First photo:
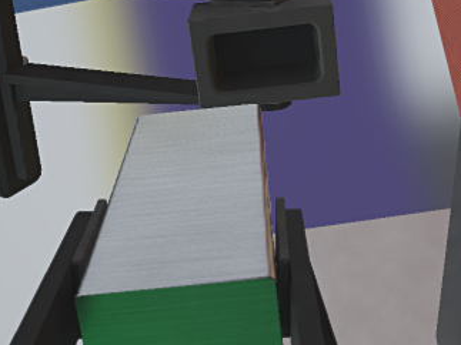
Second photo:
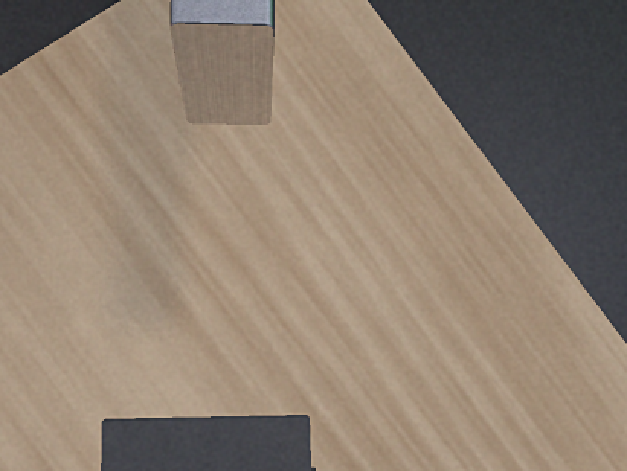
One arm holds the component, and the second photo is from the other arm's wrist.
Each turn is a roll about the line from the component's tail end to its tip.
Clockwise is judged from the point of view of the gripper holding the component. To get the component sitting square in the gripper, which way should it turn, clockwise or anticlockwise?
Clockwise
